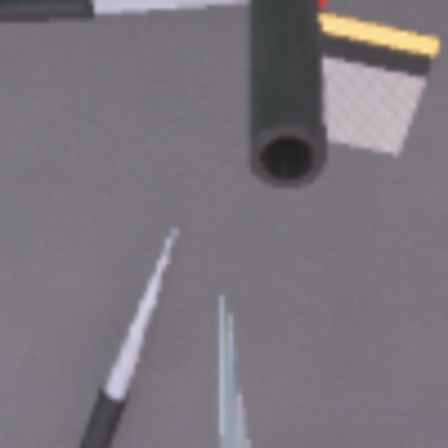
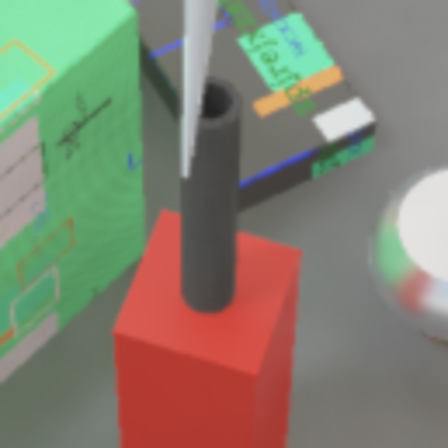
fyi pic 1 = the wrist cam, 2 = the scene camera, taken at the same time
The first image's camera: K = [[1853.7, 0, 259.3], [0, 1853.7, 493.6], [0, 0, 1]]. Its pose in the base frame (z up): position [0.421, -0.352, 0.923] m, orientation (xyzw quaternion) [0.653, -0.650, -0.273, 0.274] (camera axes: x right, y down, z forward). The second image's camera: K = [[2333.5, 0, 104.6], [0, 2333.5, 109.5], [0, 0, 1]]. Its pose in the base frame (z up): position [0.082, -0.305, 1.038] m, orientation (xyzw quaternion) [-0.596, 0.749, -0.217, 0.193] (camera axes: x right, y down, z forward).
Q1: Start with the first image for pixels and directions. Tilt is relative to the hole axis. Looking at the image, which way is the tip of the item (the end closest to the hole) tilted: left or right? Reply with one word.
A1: left
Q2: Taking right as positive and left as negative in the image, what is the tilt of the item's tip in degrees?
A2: -4°
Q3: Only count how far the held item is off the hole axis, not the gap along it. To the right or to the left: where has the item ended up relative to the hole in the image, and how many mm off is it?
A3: To the left, 8.2 mm
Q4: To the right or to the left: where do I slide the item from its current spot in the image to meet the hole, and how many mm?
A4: To the right, 8.2 mm
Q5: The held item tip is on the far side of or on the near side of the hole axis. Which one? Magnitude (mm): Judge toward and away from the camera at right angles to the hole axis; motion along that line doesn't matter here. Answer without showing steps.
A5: Far side, 16.9 mm
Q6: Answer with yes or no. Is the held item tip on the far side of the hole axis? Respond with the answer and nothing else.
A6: Yes
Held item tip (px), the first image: (222, 299)
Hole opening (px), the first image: (287, 158)
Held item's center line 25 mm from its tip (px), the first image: (233, 428)
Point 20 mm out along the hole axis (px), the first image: (289, 257)
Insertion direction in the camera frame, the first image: [0.00, -0.71, 0.70]
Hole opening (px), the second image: (210, 101)
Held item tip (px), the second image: (185, 174)
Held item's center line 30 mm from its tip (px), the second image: (196, 55)
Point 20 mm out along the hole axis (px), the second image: (211, 28)
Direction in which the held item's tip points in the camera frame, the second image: [-0.03, 0.59, 0.81]
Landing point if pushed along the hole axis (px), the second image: (185, 199)
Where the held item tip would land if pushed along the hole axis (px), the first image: (223, 264)
